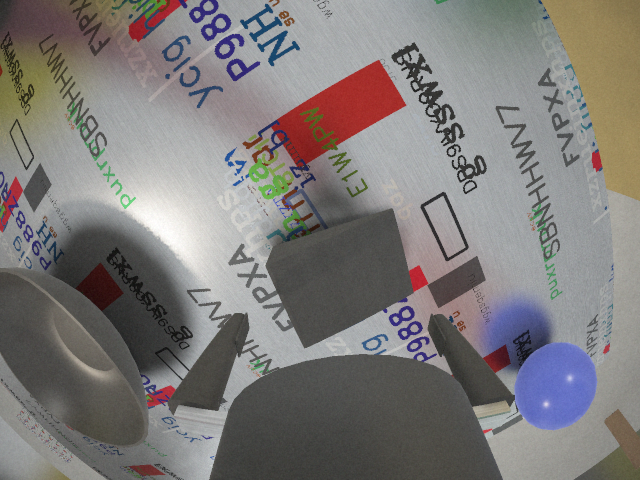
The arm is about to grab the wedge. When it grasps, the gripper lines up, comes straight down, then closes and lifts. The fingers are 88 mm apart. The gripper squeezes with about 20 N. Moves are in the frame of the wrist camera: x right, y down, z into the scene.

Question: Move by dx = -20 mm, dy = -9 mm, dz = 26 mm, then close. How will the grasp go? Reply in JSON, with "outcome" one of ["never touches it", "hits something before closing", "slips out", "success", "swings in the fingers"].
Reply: {"outcome": "slips out"}

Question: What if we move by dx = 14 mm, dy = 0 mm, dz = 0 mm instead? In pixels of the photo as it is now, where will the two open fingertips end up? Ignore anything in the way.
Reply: [277, 321] and [454, 319]

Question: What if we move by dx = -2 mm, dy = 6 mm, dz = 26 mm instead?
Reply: [256, 318] and [410, 320]

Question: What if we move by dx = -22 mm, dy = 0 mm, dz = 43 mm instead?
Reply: [231, 301] and [371, 305]

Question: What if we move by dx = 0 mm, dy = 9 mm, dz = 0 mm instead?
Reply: [249, 337] and [427, 337]
